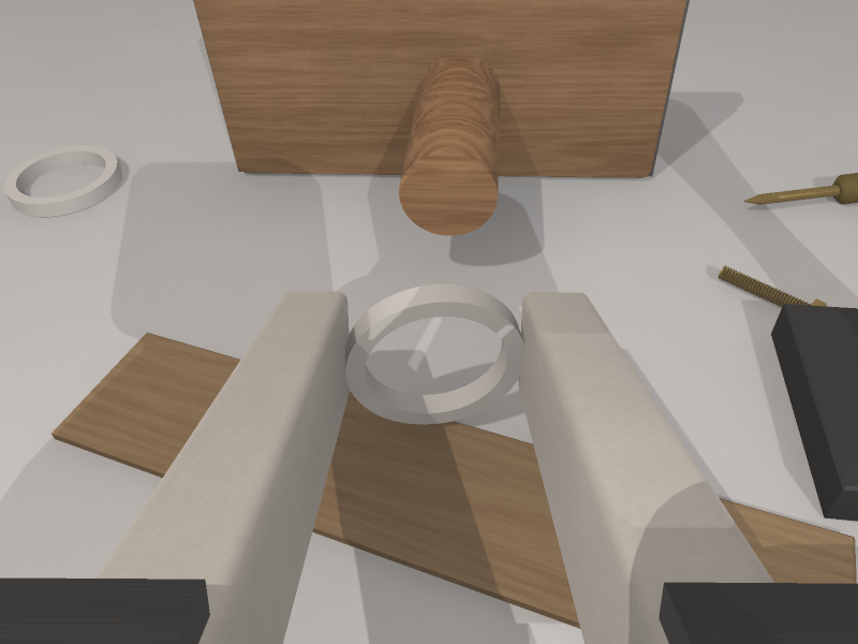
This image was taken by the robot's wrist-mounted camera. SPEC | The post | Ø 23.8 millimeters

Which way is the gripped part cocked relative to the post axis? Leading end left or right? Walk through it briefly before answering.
Leading end at (433, 349)
10 mm back along its center line: (439, 387)
If it were straight, that would be at (428, 387)
The difference has a component of 10.5 px right
At about 5.24 px/mm, that's 10.5 / 5.24 = 2.0 mm
Its back end leans asin(2.0 / 10) = 12° that way, so its leading end points left
Final answer: Left
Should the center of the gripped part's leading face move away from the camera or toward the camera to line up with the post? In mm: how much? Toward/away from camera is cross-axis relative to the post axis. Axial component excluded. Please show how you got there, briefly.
Leading end at (433, 349), post at (448, 196)
Gap along the axis ≈ 45.0 mm
Pushed straight on, it lands at (448, 217)
Its miss has a component of 20.9 px away from the camera
Scale that way ≈ 3.4 px/mm
Offset = 20.9 / 3.4 = 6.1 mm
Final answer: Toward, 6.1 mm
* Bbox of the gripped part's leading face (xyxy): [345, 283, 519, 405]
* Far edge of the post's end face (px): (443, 235)
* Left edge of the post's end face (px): (399, 190)
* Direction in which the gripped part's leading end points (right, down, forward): [-0.12, -0.69, 0.71]
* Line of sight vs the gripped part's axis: 47°
